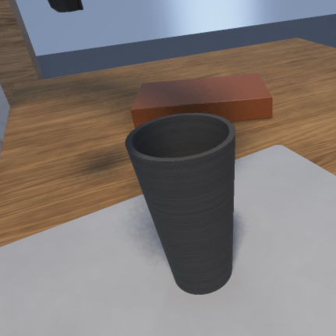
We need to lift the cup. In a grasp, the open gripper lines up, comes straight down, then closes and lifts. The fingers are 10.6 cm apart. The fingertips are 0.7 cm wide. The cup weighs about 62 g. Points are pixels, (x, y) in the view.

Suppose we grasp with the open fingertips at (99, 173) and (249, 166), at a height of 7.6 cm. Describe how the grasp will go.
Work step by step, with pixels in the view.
Way in: clear.
The fingers overlap it by 3.9 cm from their tips.
They only catch its edge, so the first finger pushes it aside.
Answer: A finger catches its edge, and pushes it aside.
